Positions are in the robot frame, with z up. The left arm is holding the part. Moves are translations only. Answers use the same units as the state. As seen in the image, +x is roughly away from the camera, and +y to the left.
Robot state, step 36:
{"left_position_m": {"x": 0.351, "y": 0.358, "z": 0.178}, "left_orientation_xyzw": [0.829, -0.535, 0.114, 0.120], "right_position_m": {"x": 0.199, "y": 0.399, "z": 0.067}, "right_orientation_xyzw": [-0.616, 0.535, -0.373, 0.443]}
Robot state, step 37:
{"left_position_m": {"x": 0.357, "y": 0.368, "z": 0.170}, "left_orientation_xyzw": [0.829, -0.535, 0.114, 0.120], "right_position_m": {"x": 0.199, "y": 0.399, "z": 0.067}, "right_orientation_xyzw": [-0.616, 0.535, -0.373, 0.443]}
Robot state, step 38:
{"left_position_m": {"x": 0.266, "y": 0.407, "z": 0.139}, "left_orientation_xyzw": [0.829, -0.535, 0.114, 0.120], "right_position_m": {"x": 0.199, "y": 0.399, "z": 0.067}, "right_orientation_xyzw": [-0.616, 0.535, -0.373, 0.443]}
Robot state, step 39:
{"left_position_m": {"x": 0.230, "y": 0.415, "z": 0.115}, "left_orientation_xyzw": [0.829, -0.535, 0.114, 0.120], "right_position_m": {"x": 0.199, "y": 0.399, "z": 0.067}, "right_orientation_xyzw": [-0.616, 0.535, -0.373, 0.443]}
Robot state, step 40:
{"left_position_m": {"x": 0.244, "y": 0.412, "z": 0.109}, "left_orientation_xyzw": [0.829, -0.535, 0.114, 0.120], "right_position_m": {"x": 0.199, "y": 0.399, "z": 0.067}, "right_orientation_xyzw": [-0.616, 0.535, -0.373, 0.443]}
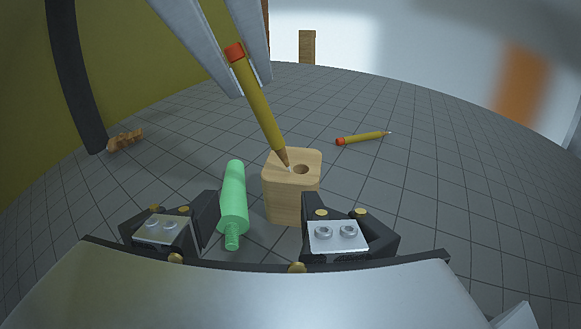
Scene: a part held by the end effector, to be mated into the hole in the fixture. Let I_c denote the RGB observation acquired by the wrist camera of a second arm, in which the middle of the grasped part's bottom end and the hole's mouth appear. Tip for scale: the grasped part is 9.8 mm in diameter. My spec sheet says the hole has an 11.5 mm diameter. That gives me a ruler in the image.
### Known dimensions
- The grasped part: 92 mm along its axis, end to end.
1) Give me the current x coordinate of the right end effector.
0.199
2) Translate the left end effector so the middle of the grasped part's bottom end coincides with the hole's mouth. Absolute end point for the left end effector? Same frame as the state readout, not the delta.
{"x": 0.249, "y": 0.405, "z": 0.109}
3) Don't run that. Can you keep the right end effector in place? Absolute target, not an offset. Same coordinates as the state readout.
{"x": 0.199, "y": 0.399, "z": 0.067}
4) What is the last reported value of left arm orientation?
[0.829, -0.535, 0.114, 0.120]
